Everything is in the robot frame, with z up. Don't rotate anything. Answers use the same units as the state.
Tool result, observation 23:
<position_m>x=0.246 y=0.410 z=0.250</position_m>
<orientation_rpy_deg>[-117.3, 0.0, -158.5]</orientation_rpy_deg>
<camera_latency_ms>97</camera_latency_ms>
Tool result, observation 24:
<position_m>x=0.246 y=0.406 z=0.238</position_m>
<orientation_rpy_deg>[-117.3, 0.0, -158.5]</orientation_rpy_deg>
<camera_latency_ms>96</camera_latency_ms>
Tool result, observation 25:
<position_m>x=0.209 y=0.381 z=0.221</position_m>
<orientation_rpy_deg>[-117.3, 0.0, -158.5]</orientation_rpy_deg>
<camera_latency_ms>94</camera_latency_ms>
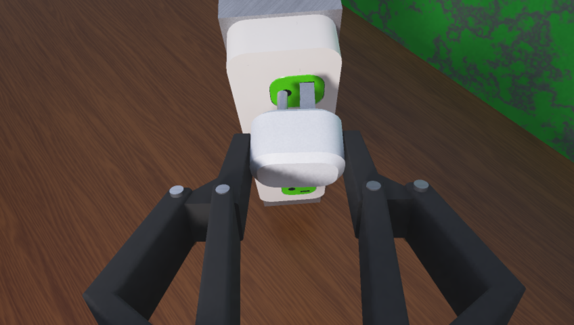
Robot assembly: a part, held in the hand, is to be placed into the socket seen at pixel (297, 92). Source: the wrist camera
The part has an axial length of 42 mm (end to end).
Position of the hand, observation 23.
x=0.246 y=0.410 z=0.250
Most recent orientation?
[-117.3, 0.0, -158.5]
